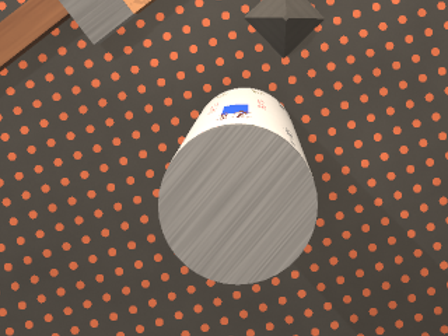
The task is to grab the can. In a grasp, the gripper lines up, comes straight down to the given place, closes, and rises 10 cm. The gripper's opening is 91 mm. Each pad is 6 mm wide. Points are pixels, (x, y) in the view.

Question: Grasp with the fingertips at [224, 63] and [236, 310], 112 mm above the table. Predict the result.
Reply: It's held firmly, and lifts cleanly.
